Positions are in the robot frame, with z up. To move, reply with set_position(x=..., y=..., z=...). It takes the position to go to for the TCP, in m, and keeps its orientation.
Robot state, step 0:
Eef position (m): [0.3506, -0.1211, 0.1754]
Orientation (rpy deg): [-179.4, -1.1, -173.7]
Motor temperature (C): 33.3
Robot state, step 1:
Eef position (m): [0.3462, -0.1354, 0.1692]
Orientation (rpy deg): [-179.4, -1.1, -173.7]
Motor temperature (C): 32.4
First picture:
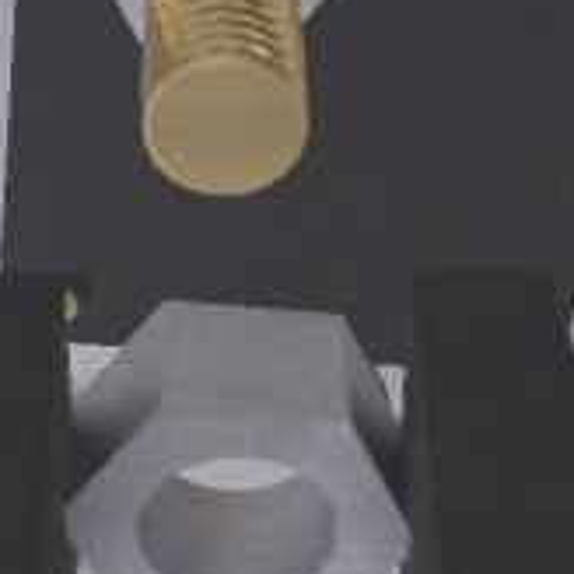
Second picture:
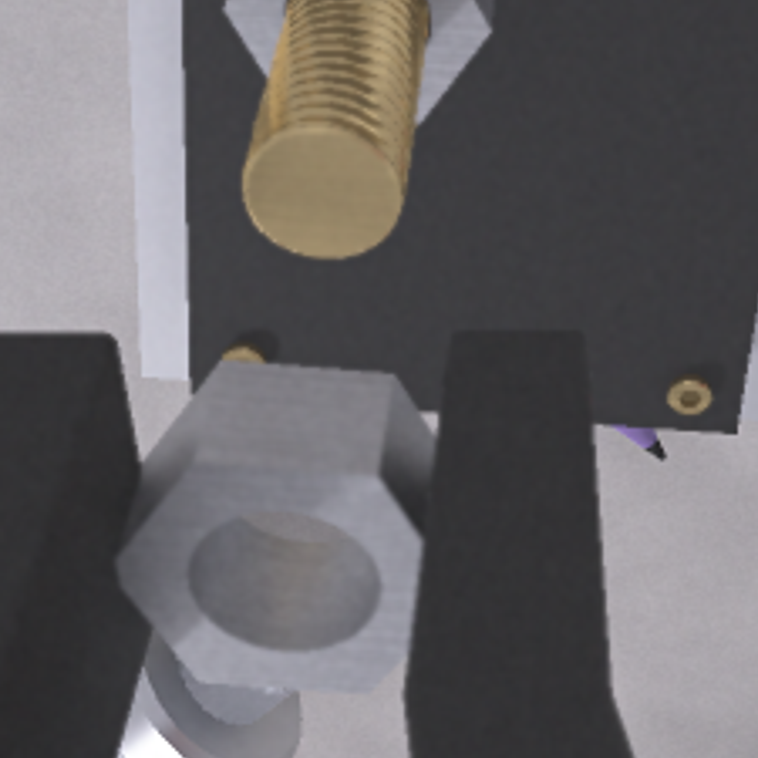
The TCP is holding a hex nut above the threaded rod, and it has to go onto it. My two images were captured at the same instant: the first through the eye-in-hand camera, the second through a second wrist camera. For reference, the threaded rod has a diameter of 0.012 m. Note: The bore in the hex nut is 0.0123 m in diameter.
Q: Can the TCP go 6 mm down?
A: set_position(x=0.3462, y=-0.1354, z=0.1632)

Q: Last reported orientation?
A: [-179.4, -1.1, -173.7]

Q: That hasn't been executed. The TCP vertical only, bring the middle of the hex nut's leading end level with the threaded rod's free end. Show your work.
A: Now at [0.3462, -0.1354, 0.1692]
Move by [0.0000, 0.0000, -0.0199]
x: 0.3462 + 0.0000 = 0.3462
y: -0.1354 + 0.0000 = -0.1354
z: 0.1692 - 0.0199 = 0.1493
=> set_position(x=0.3462, y=-0.1354, z=0.1493)
